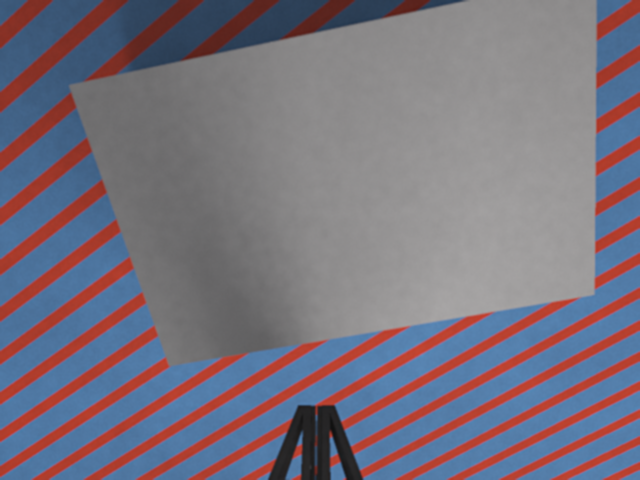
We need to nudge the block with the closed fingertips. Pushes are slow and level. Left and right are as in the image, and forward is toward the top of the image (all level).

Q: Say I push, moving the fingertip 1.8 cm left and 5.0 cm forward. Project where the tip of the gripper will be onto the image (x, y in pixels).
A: [237, 229]

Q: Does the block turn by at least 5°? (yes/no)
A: yes
